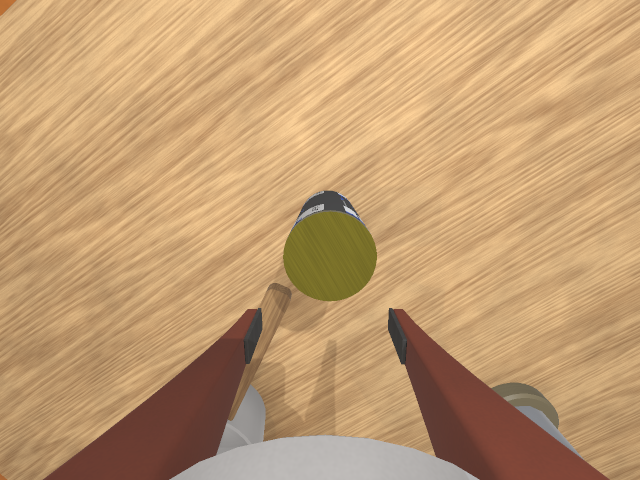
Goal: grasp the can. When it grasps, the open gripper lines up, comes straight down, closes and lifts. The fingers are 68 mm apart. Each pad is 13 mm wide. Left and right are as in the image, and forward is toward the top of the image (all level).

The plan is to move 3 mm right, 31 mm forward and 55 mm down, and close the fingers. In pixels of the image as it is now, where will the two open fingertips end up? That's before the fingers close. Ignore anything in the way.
(280, 238) and (379, 237)

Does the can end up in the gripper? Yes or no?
Yes

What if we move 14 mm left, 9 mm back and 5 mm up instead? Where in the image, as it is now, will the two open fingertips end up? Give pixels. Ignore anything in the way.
(234, 337) and (361, 337)

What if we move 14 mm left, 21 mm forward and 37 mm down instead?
(251, 260) and (356, 260)

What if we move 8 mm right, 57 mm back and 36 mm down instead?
(287, 366) and (384, 367)

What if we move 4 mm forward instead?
(261, 310) and (388, 310)

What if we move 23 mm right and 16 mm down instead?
(306, 305) and (421, 305)

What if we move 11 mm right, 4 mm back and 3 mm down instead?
(283, 322) and (406, 323)

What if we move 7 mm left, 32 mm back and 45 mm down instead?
(267, 327) and (363, 327)

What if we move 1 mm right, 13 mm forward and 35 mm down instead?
(274, 273) and (380, 273)
